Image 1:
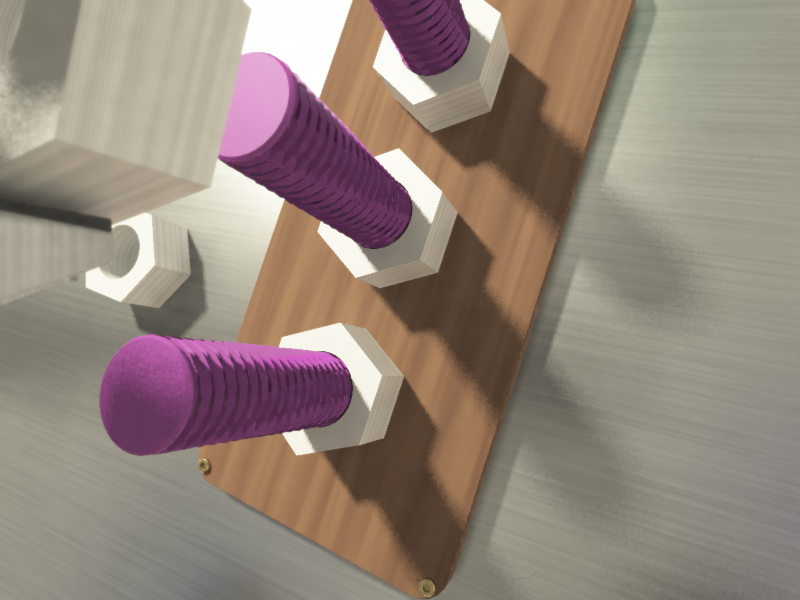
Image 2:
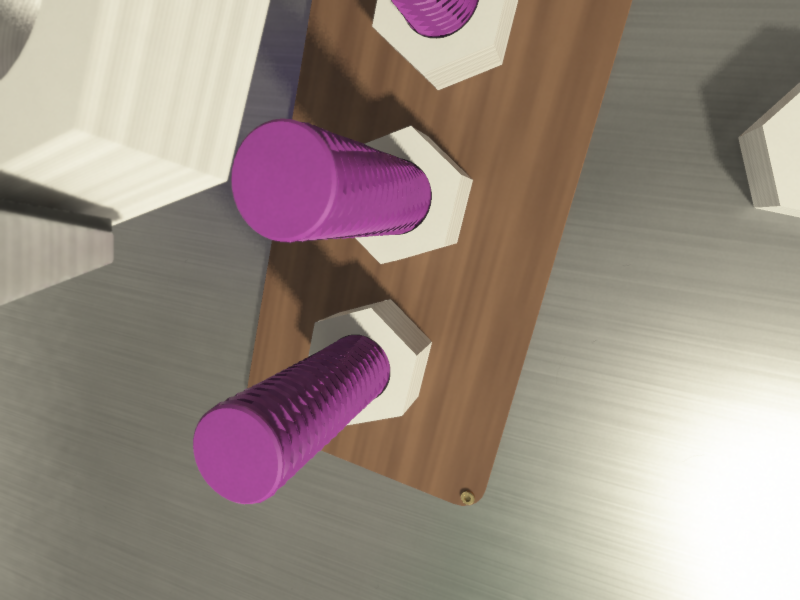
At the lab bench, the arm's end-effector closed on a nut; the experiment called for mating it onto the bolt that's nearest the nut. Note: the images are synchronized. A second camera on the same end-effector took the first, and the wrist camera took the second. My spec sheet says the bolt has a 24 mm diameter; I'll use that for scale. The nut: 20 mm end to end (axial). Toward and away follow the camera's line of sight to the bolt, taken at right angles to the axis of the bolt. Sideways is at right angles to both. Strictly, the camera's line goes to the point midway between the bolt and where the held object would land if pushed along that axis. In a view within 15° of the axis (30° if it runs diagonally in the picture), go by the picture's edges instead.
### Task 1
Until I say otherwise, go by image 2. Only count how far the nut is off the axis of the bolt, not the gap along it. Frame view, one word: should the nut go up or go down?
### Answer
down
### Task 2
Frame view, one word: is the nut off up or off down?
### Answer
up
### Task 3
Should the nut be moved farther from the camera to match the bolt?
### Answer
No
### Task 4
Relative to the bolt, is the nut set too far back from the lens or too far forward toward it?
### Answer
Too far back from the lens, 7.3 mm.
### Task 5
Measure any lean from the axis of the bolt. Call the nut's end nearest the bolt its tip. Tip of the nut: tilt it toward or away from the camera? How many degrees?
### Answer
Away, 4°
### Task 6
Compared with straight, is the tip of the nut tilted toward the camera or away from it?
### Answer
The tip is tilted 4° toward the camera.
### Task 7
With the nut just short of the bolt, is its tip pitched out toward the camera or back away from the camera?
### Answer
Out toward the camera
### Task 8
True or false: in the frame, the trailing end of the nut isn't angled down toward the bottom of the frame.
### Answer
True
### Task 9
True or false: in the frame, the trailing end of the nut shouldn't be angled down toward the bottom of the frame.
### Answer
False
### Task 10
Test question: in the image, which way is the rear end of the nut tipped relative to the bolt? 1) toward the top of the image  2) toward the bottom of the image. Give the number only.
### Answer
1
